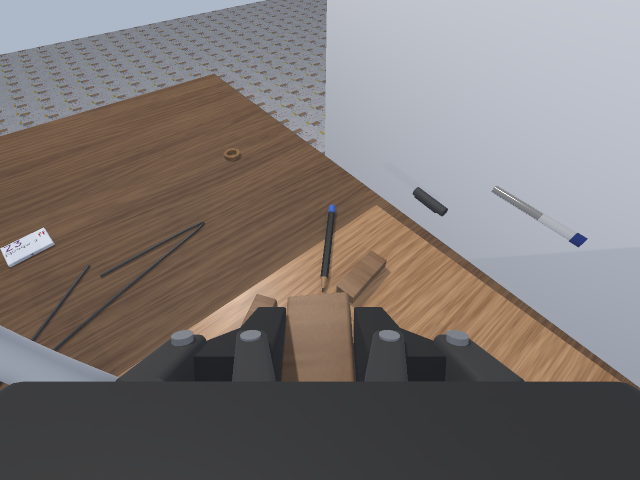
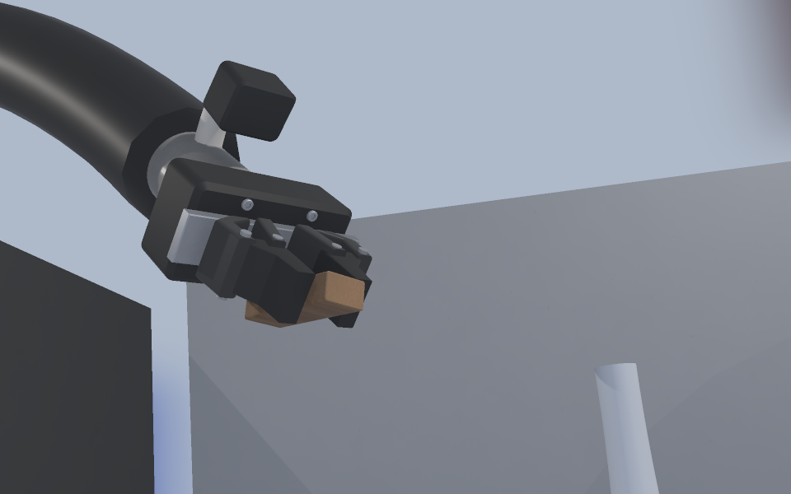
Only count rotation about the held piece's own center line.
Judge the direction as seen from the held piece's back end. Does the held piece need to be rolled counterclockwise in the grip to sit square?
No
